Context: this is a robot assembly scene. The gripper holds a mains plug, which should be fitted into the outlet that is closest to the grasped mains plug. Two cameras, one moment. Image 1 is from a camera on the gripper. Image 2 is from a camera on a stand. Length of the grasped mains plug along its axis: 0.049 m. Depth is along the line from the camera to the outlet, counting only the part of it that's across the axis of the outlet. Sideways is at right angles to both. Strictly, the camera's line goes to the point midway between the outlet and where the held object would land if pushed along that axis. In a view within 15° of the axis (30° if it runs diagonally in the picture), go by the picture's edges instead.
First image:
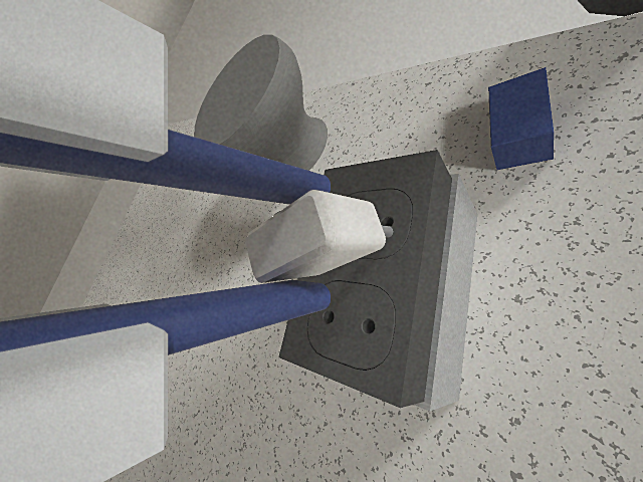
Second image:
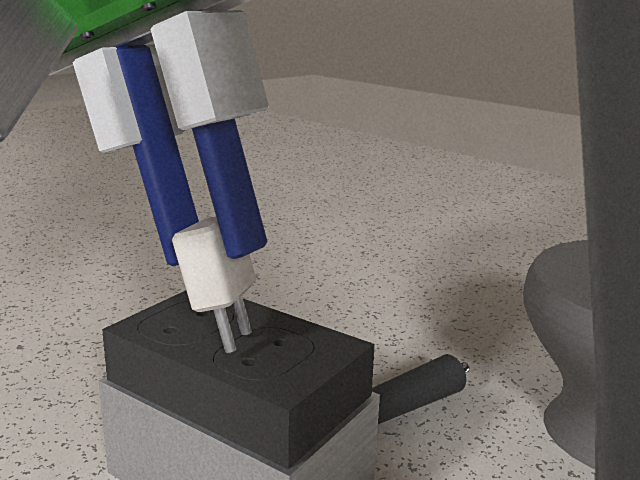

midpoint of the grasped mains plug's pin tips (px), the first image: (368, 240)
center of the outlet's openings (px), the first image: (366, 223)
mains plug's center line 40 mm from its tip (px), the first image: (302, 240)
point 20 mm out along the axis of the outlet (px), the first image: (342, 203)
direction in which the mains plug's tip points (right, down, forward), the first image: [0.64, 0.00, 0.77]
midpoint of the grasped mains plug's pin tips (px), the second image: (239, 342)
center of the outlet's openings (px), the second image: (264, 351)
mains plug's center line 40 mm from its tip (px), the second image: (212, 245)
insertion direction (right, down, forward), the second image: [-0.03, 0.94, 0.35]
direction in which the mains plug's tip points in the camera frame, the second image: [0.24, 0.96, 0.16]
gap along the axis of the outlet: 2.9 mm
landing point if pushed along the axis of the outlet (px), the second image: (239, 349)
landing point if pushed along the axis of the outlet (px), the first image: (371, 243)

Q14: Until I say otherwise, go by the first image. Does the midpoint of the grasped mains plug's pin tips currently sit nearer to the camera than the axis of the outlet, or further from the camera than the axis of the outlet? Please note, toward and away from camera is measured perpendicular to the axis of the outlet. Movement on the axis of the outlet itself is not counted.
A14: nearer

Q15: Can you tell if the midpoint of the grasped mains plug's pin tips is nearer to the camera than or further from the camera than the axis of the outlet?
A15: nearer

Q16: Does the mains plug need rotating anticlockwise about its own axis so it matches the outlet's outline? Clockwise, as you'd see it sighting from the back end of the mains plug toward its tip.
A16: no

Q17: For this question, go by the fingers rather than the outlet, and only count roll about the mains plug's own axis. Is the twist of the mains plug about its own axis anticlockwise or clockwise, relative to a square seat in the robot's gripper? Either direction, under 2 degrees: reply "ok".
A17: anticlockwise

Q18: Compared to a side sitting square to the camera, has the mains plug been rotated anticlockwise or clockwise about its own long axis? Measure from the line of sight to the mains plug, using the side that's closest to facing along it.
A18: anticlockwise

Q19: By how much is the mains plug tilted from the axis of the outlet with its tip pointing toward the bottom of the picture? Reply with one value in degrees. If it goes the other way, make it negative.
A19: -16

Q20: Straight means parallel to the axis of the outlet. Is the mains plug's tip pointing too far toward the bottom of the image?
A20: No

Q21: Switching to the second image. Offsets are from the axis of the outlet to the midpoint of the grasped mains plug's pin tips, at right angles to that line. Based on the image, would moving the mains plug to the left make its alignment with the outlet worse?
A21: Yes

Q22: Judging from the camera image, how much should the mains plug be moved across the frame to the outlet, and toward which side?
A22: 9.8 mm toward the right
